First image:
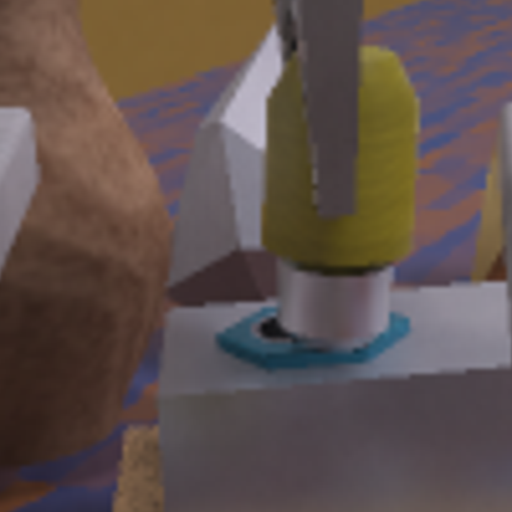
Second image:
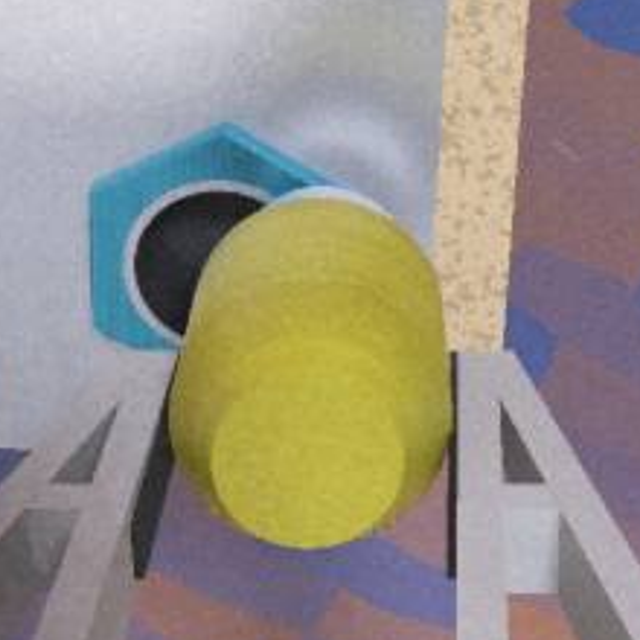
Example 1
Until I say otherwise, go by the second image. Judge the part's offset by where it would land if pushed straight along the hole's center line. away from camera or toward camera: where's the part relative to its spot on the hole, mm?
toward camera, 3.8 mm

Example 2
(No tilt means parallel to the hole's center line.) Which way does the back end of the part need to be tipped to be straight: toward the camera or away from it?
The back end needs to be tipped away from the camera.

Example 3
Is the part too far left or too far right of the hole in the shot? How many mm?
Right, 9.3 mm

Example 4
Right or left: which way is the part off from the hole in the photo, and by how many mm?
Right, 9.3 mm

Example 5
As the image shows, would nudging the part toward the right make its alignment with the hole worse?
Yes
